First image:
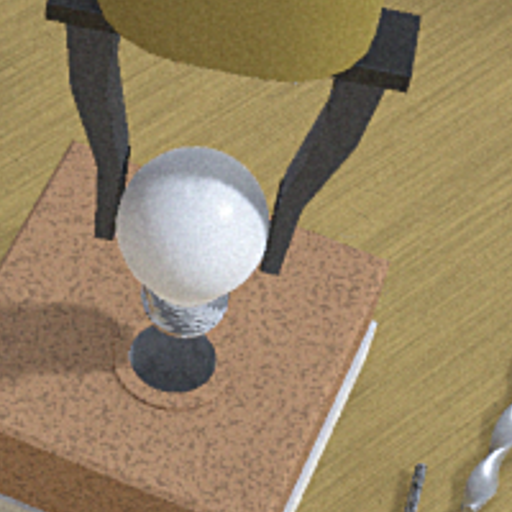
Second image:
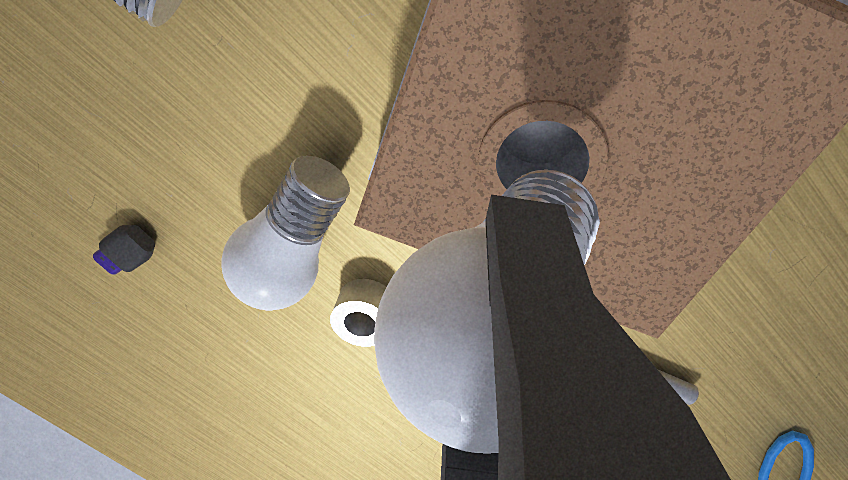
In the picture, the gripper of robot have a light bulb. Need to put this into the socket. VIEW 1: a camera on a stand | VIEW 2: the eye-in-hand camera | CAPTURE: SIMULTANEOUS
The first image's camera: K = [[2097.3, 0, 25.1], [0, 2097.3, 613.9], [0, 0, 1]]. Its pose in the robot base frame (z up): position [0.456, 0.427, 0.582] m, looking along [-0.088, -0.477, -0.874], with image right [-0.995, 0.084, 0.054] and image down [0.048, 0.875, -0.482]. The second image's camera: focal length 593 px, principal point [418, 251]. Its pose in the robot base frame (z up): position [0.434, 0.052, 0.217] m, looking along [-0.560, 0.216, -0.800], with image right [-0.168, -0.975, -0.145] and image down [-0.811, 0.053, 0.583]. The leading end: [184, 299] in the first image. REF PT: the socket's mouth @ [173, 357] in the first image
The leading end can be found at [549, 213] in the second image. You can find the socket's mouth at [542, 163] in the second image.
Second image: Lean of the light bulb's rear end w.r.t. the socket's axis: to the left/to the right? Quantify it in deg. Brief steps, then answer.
Leading end at [549, 213]
50 mm back along its center line: [489, 327]
If it were straight, that would be at [557, 352]
The difference has a component of 66.4 px to the left
At about 5.28 px/mm, that's 66.4 / 5.28 = 12.6 mm
Its rear end leans asin(12.6 / 50) = 15° that way, so its leading end points to the right
Answer: 15° left
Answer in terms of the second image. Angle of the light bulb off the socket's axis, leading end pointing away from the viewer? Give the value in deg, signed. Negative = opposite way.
6
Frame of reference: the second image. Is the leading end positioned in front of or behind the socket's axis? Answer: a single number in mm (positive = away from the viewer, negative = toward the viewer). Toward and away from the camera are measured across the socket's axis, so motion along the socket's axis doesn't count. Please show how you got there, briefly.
The second image: leading end at [549, 213], socket at [542, 163]
The first image: leading end at [184, 299], socket at [173, 357]
Let g be the gap along the axis, d the offset away from the second image's camera, and s the offset to the right in the second image
s ≈ 1.3 mm
In the second image it looks 12.9 mm out along the axis: 0.46 g + 0.89 d - 0.01 s = 12.9
In the first image it looks 0.1 mm across the axis (right is positive): 0.96 d - 0.27 s = 0.1
Solving: g = 27.2 mm, d = 0.5 mm
Answer: 0.5
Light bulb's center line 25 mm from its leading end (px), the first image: [188, 266]
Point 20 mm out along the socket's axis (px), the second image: [543, 198]
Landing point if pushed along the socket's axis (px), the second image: [546, 164]
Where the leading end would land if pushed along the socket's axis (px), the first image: [173, 353]
